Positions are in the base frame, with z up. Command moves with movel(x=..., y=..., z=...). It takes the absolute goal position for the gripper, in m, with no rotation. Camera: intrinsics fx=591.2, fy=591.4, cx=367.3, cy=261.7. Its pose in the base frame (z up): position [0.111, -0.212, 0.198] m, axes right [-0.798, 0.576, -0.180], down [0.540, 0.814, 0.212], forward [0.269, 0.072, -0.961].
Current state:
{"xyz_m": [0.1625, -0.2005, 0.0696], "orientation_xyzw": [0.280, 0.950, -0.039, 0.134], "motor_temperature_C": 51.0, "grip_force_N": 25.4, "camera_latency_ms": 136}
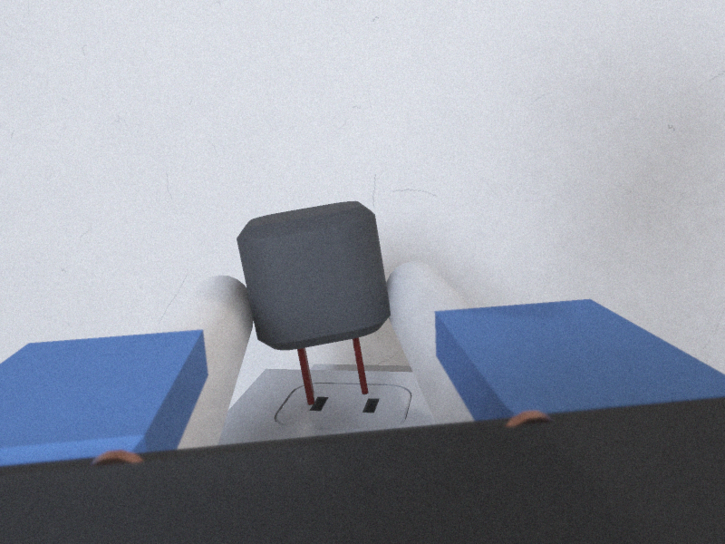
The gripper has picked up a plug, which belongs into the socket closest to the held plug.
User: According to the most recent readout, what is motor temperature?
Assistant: 51.0 C
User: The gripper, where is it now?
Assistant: [0.1625, -0.2005, 0.0696]
